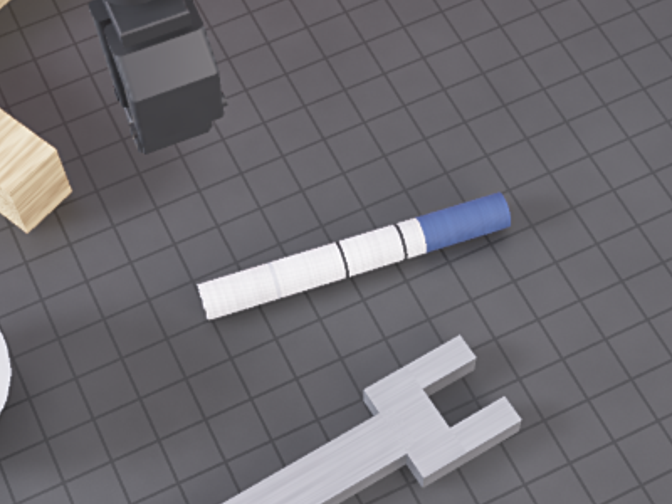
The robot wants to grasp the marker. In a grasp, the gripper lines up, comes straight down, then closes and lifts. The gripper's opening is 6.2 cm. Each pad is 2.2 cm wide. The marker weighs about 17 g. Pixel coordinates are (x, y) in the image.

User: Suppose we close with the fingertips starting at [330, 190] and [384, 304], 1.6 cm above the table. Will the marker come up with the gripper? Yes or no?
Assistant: No
